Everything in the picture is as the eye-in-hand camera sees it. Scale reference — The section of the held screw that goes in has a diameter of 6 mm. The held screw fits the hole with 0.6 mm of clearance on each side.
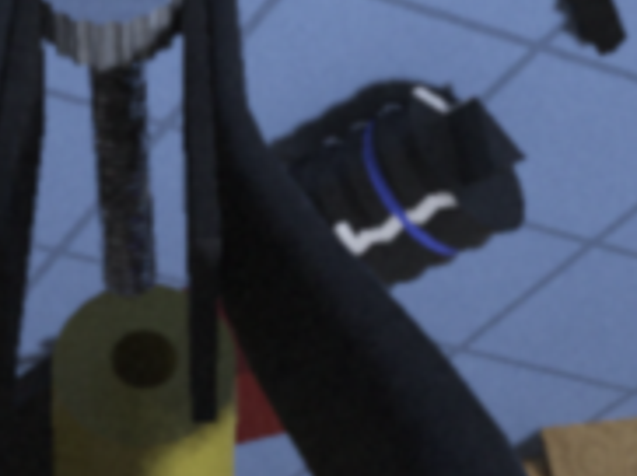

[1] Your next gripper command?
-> Swing the held screw's rear end 3° right, pivoting on its leading end. Shift the held screw 1 mm right and 4 mm towards the camera. Then guide it straight in.
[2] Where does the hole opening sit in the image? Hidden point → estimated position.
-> (144, 358)
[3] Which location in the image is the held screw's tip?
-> (129, 277)
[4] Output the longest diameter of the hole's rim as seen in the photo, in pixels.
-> 67
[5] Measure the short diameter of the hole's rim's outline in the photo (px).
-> 59
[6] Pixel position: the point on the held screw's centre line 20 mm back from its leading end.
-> (120, 120)
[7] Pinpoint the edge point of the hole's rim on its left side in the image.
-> (110, 359)
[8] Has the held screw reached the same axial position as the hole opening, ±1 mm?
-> No
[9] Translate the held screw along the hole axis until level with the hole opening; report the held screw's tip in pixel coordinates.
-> (130, 325)
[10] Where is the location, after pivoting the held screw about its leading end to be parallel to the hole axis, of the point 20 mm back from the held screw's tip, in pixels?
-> (128, 119)
